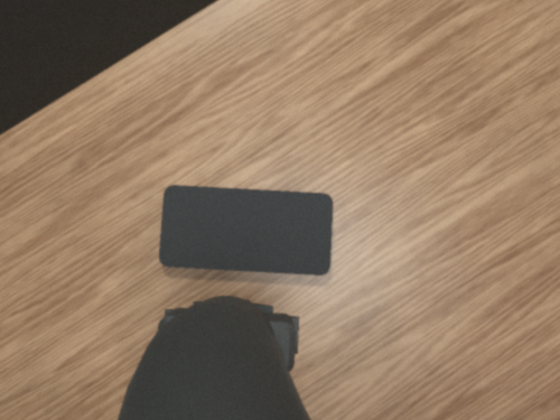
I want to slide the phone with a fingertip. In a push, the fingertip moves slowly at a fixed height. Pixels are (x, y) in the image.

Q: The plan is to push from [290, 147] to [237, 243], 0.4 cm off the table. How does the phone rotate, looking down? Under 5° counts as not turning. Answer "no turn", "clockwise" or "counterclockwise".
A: no turn
